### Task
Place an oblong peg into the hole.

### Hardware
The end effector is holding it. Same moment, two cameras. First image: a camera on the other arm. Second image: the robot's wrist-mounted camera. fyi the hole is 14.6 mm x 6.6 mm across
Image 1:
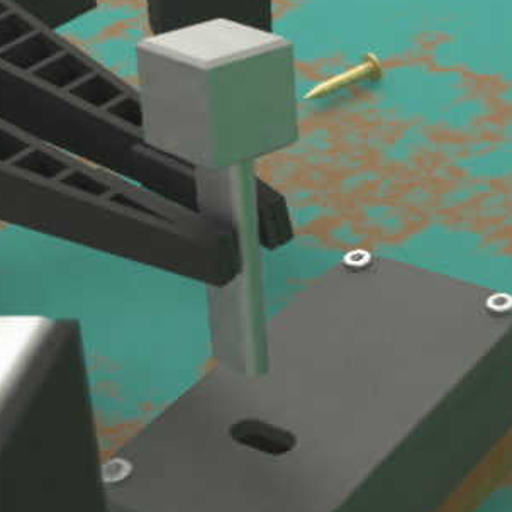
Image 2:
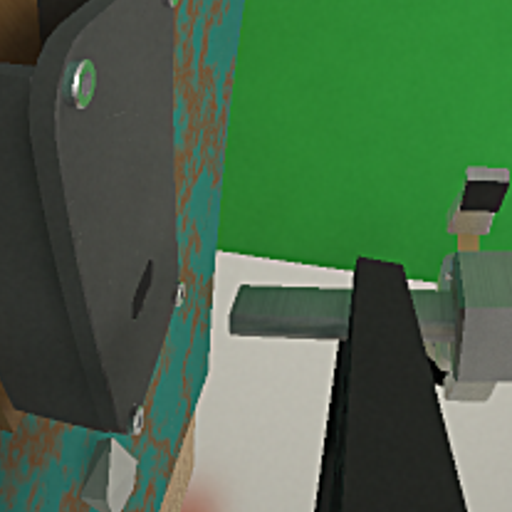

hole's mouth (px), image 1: (262, 436)
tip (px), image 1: (240, 362)
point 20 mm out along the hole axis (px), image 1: (243, 355)
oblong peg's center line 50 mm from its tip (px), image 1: (219, 109)
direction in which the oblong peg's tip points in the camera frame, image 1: [-0.02, 0.90, 0.44]
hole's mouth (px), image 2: (143, 289)
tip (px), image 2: (236, 309)
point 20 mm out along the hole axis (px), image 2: (238, 305)
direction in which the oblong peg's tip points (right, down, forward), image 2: [-1.00, -0.02, 0.04]
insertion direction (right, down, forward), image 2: [-0.99, -0.15, -0.08]
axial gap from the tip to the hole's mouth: 19.5 mm
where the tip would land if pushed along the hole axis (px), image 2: (144, 293)
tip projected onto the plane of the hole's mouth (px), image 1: (258, 440)
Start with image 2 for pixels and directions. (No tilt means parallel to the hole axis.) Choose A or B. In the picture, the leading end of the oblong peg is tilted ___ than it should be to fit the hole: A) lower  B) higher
A
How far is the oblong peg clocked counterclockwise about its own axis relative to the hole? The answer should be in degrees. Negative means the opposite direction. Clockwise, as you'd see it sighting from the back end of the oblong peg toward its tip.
-9
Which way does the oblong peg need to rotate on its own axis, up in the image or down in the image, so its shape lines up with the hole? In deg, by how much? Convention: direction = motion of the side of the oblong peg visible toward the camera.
down, 9°
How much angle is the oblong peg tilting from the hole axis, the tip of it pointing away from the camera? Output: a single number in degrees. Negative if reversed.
8
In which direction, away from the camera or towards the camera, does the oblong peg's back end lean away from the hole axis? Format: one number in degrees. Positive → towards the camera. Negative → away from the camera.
8
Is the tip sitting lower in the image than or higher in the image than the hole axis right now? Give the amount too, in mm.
lower, 0.8 mm
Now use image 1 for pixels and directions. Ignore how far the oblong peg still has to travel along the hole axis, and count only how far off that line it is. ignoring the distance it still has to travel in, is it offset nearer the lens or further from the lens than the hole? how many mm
nearer the lens, 1.1 mm
